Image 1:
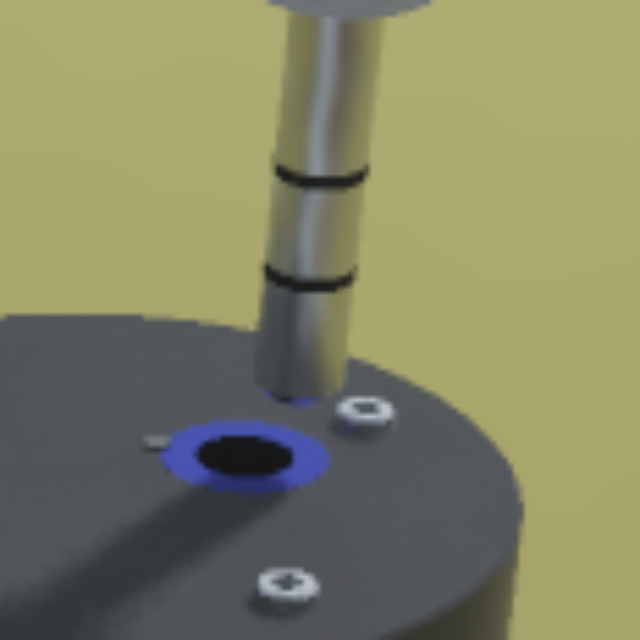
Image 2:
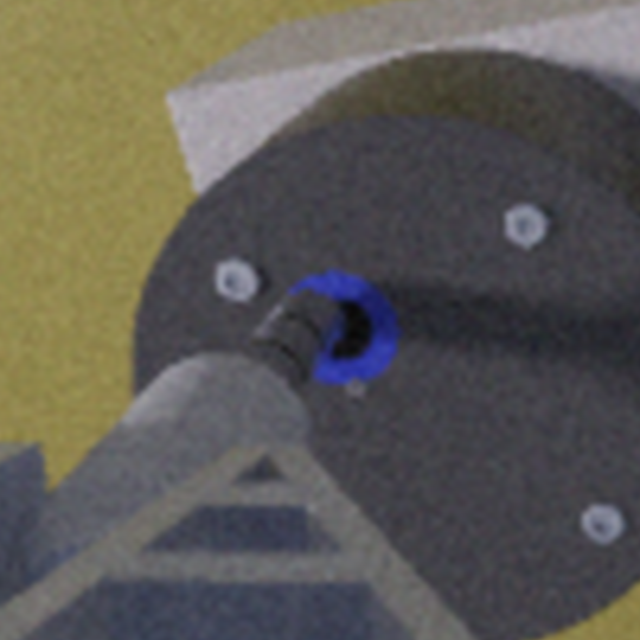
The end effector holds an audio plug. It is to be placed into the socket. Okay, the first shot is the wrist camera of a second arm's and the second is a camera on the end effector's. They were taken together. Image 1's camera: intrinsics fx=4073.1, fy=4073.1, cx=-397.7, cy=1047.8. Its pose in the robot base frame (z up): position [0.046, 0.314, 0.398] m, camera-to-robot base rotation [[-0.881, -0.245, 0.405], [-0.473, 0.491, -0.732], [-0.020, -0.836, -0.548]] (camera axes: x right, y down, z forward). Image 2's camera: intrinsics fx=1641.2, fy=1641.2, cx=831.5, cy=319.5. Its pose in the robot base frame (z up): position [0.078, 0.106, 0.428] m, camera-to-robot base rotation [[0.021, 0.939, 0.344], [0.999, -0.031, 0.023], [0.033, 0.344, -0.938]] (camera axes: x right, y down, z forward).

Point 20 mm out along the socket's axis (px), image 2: (282, 408)
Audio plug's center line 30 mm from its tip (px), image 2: (225, 434)
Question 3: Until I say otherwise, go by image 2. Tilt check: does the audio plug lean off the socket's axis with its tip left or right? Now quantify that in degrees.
Left, 2°
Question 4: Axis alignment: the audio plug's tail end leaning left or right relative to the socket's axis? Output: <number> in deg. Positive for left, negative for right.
-2
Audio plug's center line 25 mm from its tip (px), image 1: (333, 51)
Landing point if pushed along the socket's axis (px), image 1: (291, 460)
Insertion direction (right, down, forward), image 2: [-0.03, -0.34, 0.94]
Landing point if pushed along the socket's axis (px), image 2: (325, 299)
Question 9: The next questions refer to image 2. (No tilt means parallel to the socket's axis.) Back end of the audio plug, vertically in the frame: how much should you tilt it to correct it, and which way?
2°, down
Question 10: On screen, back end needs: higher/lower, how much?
Lower, 2°
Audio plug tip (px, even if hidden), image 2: (311, 317)
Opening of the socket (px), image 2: (338, 329)
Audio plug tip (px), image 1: (296, 390)
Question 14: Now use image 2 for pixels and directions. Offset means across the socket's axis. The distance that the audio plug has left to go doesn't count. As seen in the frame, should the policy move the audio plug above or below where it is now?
Below
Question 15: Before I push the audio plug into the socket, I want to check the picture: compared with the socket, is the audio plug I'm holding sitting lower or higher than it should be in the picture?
higher
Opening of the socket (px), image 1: (244, 456)
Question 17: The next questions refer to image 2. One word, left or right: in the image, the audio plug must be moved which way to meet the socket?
right
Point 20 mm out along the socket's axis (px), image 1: (263, 188)
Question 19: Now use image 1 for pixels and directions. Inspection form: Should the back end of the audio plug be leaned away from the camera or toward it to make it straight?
The back end should be leaned 3° away from the camera.
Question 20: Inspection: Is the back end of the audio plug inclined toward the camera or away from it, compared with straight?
The back end is inclined 3° toward the camera.
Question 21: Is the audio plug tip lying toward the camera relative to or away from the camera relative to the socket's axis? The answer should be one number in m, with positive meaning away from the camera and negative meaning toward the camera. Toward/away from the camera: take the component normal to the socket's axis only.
-0.0002
